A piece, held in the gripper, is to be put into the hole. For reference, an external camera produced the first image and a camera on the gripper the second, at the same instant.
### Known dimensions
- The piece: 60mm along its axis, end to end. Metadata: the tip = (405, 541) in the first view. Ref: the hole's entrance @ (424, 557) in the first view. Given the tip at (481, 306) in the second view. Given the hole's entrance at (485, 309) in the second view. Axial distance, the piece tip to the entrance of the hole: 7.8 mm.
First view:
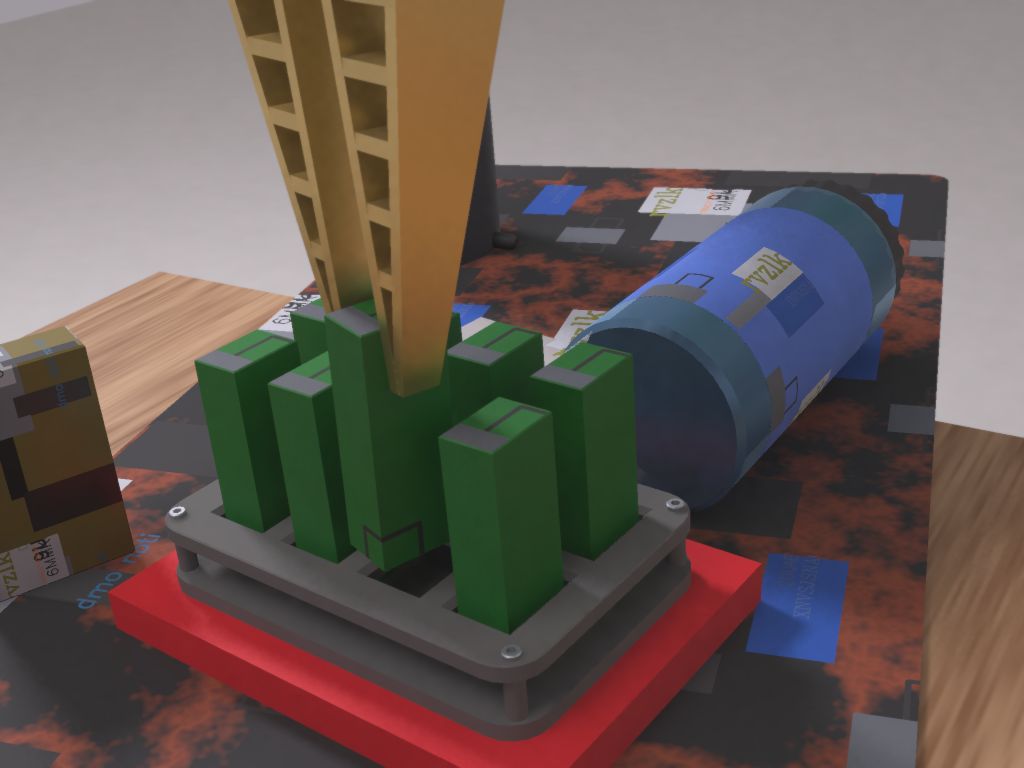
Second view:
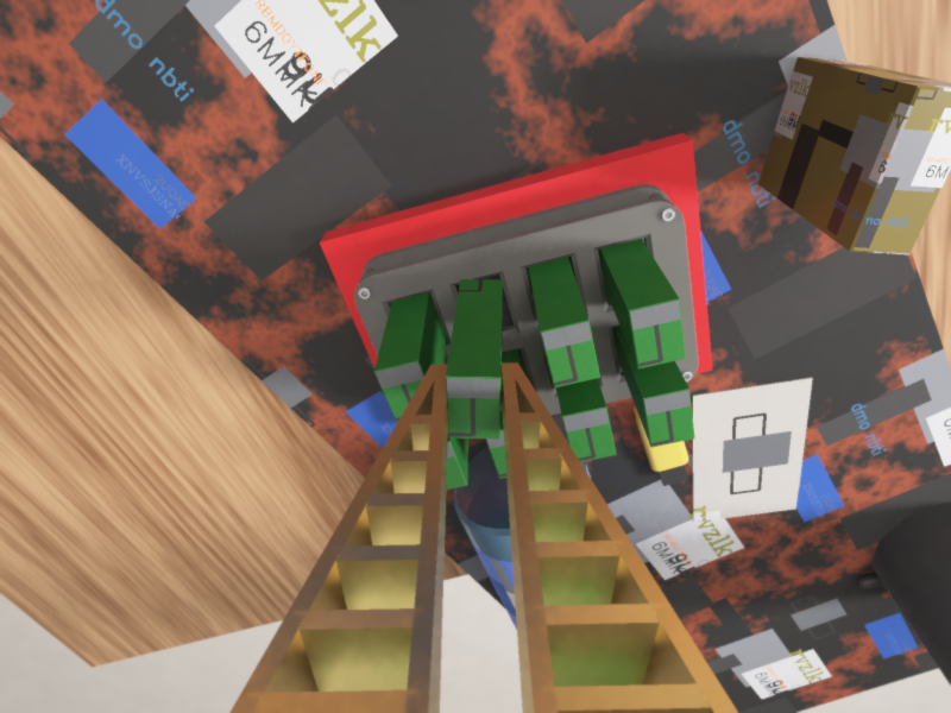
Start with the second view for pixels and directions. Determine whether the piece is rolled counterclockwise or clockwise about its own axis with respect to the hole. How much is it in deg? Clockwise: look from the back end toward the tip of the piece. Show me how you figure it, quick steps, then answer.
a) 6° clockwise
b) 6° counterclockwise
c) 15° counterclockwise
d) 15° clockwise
Across its tip, its midline runs from (461, 306) to (502, 306)
Matched to the hole, that would run from (462, 310) to (501, 301)
So it's rolled about 15° clockwise
Answer: d
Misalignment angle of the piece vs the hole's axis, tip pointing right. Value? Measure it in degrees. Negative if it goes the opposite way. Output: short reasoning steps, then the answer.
Tip at (481, 306)
50 mm back along its center line: (475, 388)
If it were straight, that would be at (483, 386)
The difference has a component of 7.9 px left
At about 3.5 px/mm, that's 7.9 / 3.5 = 2.3 mm
Its back end leans asin(2.3 / 50) = 3° that way, so its tip points right
Answer: 3
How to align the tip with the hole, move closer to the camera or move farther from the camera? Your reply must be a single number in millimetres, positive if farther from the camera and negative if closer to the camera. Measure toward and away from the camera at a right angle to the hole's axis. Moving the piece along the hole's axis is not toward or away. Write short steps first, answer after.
The second view: tip at (481, 306), hole at (485, 309)
The first view: tip at (405, 541), hole at (424, 557)
Let g be the gap along the axis, d the offset away from the second view's camera, and s the offset to the right in the second view
s ≈ -1.4 mm
In the second view it looks -1.2 mm out along the axis: 0.46 g + 0.89 d + 0.01 s = -1.2
In the first view it looks 4.2 mm out along the axis: 0.83 g + 0.29 d + 0.47 s = 4.2
Solving: g = 7.7 mm, d = -5.3 mm
Answer: 5.3
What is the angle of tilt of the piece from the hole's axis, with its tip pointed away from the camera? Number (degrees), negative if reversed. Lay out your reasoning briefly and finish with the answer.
If it were straight, the piece would be seen about 27° from end-on
It's seen about 28° from end-on
Its back end leans 28 - 27 = 1° farther from the camera, so its tip points closer to the camera
Answer: -1
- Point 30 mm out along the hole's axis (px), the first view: (410, 448)
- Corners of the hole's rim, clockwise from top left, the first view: (365, 570), (428, 524), (481, 543), (418, 592)
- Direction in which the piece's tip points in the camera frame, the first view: [0.04, 0.88, 0.47]
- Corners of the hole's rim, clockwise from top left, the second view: (455, 287), (499, 276), (515, 330), (472, 340)
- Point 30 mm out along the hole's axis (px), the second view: (486, 351)
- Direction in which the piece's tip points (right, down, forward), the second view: [0.05, -0.54, 0.84]
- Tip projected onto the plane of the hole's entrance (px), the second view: (481, 296)
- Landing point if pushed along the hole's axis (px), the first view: (408, 568)
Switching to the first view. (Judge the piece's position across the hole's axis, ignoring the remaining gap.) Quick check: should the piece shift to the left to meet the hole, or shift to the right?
It should shift to the right.
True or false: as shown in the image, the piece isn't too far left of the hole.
False
